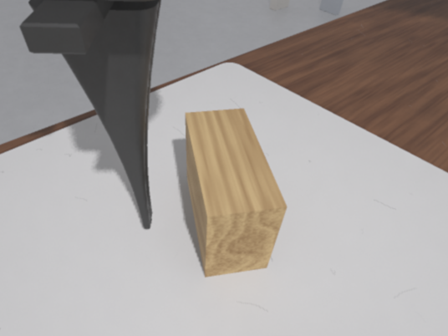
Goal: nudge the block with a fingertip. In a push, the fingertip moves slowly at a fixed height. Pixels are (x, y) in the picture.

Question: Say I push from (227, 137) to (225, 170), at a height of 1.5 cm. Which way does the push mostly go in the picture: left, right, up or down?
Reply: down

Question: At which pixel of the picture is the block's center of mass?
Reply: (225, 189)

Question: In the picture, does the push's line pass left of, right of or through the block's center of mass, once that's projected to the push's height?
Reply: Through it

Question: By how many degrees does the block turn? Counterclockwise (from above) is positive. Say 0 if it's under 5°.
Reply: 0
